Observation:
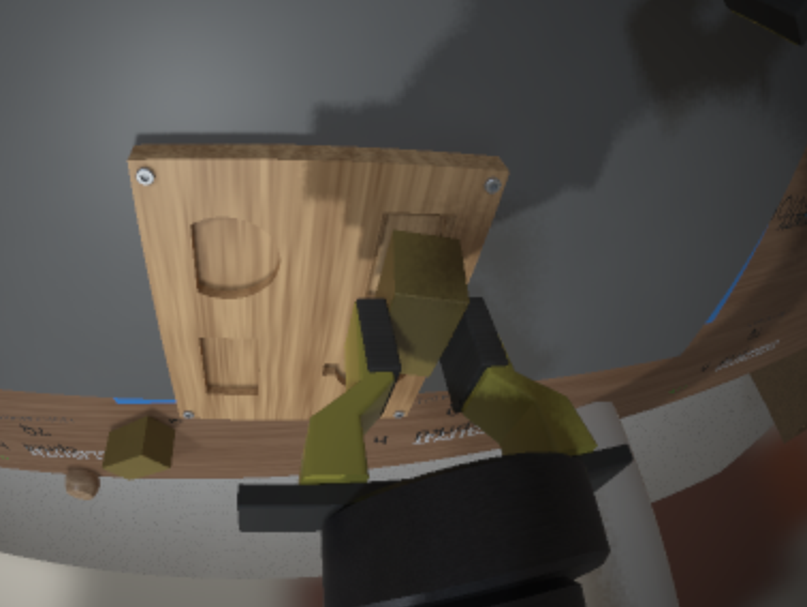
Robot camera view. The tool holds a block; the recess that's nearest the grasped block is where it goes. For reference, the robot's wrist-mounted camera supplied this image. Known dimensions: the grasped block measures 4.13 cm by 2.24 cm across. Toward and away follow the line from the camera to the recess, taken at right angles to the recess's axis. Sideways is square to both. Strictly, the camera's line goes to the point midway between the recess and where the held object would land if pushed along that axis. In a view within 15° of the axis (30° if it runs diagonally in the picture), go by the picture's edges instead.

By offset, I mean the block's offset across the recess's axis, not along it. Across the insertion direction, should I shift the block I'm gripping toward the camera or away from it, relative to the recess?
I should shift it away from the camera.
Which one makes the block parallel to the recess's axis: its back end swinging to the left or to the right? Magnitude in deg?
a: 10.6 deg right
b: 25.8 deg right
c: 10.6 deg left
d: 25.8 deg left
a
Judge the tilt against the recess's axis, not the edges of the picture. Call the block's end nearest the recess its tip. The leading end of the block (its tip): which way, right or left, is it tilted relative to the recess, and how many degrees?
Right, 10.6°
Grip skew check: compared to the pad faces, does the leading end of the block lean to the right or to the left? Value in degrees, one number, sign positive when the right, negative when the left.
9.7
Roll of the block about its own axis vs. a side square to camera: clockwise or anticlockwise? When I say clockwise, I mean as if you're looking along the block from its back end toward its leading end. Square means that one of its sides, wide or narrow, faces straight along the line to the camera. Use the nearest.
clockwise
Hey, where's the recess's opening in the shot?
[407, 263]
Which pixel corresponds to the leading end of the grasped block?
[412, 276]
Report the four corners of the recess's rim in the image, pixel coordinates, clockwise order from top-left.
[387, 217], [450, 219], [423, 302], [367, 302]
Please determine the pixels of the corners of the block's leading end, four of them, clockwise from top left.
[394, 229], [457, 238], [426, 315], [371, 308]
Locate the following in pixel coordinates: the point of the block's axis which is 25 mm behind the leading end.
[414, 335]
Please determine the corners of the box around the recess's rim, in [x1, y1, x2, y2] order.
[367, 217, 450, 302]
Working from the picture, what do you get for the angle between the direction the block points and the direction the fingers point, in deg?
10.7 deg
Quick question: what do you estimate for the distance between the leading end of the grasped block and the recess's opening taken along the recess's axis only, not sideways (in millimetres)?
11.7 mm
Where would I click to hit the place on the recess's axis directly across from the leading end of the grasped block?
[414, 285]
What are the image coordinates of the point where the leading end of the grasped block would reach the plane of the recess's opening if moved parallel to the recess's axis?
[405, 254]
